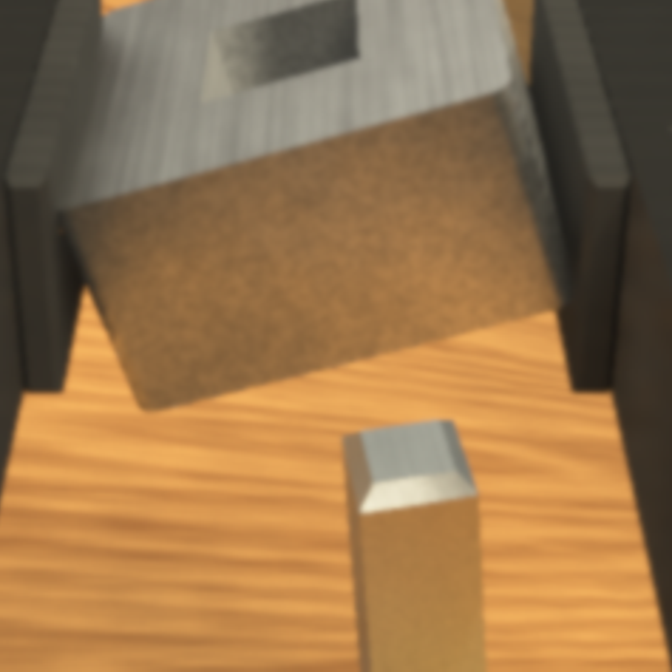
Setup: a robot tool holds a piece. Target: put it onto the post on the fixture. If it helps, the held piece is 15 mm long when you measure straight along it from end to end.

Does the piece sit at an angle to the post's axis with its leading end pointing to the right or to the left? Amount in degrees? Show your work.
Leading end at [351, 240]
10 mm back along its center line: [305, 112]
If it were straight, that would be at [342, 106]
The difference has a component of 36.6 px to the left
At about 15.72 px/mm, that's 36.6 / 15.72 = 2.3 mm
Its back end leans asin(2.3 / 10) = 13° that way, so its leading end points to the right
So: 13° right

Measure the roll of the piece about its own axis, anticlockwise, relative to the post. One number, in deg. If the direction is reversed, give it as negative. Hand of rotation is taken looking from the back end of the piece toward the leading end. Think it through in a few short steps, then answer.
Across its leading end, its midline runs from [157, 291] to [552, 187]
Matched to the post, that would run from [156, 308] to [546, 172]
So it's rolled about 8° clockwise
So: -8

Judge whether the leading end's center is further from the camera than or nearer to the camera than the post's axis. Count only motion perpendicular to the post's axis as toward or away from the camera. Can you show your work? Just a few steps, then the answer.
Leading end at [351, 240], post at [407, 450]
Gap along the axis ≈ 25.0 mm
Pushed straight on, it lands at [373, 537]
Its miss has a component of 85.0 px nearer to the camera
Scale that way ≈ 9.05 px/mm
Offset = 85.0 / 9.05 = 9.4 mm
So: Nearer

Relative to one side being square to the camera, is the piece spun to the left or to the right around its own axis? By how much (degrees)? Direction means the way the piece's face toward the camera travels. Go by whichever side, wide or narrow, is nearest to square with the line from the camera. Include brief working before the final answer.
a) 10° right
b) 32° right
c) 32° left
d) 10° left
Across its leading end, its midline runs from [157, 291] to [552, 187]
Square to the camera, that would run from [157, 311] to [545, 170]
So it's rolled about 10° to the left
So: d

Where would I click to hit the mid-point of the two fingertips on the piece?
[317, 68]
